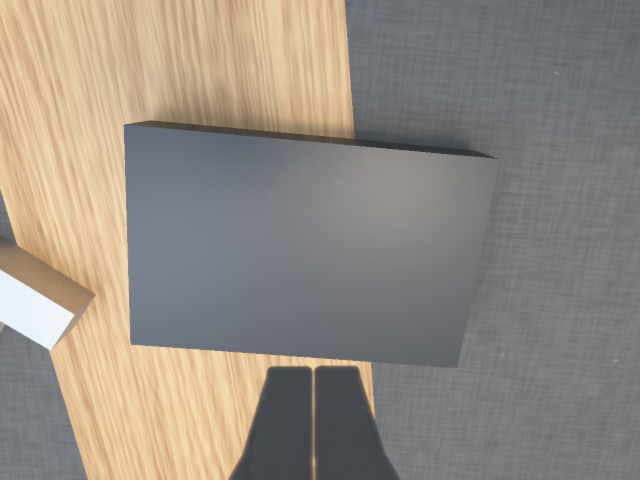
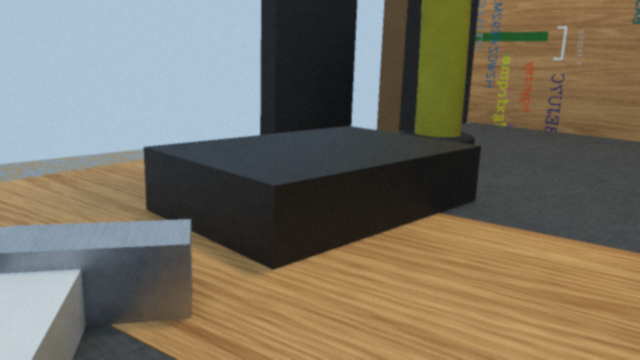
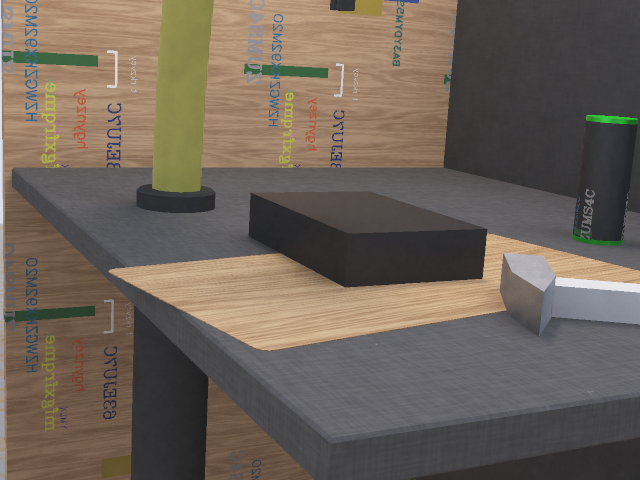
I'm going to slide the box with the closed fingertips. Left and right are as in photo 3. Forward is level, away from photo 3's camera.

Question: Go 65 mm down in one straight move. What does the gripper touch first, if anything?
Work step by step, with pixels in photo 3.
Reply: Path of the gripper's tip: (342, 10) to (337, 86)
Height above the table: 219 mm to 154 mm
Nothing is in the way.
Answer: Nothing
